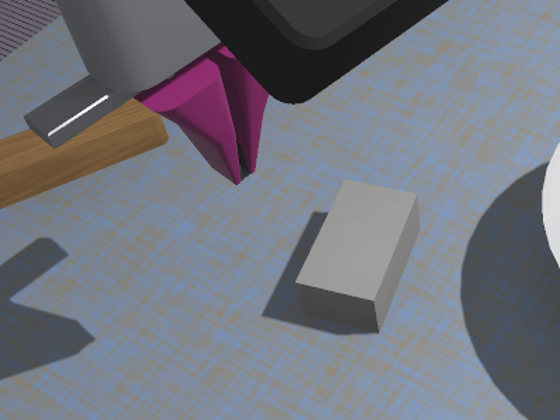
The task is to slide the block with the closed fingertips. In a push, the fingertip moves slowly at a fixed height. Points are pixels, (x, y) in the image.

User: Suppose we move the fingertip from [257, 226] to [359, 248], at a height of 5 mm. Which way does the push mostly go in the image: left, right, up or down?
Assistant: right

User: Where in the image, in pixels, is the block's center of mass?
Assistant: [361, 253]

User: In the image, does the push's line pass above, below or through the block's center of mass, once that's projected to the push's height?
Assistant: Above it

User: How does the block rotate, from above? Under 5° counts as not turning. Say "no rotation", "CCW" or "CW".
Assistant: CW
